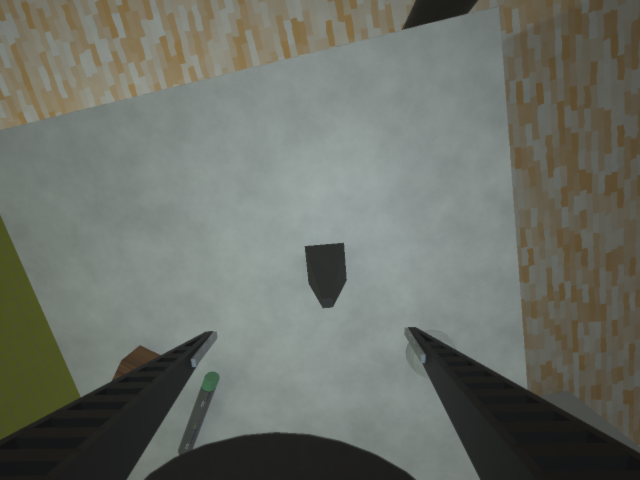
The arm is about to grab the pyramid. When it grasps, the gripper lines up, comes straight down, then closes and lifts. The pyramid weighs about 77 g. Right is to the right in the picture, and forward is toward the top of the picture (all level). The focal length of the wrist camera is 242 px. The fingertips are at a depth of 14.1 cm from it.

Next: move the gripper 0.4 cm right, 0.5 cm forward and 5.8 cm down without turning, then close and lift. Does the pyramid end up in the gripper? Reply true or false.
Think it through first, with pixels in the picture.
Open fingertips: (252, 290) and (385, 286)
Their height above the table: 8.3 cm
Way in: clear.
The fingers overlap it by 2.3 cm from their tips.
Width at the pads: 1.5 cm
Once gripped, the pads press on it about 10° from head-on.
Weight: about 77 g
Center of mass: (326, 271), 0.3 cm horizontally from the middle of where it's gripped
The pads can hold that.
Answer: true

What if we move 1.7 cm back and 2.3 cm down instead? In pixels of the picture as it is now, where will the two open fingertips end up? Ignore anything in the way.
(233, 338) and (391, 335)

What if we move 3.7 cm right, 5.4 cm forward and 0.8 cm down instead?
(280, 241) and (470, 235)

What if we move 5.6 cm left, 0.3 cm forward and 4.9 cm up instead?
(21, 394) and (299, 390)

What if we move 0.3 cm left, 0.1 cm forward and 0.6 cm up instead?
(207, 338) and (401, 335)

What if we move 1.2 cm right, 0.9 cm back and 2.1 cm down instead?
(249, 330) and (410, 326)

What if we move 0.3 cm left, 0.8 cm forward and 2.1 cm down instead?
(225, 306) and (390, 302)

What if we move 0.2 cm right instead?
(221, 334) and (408, 330)
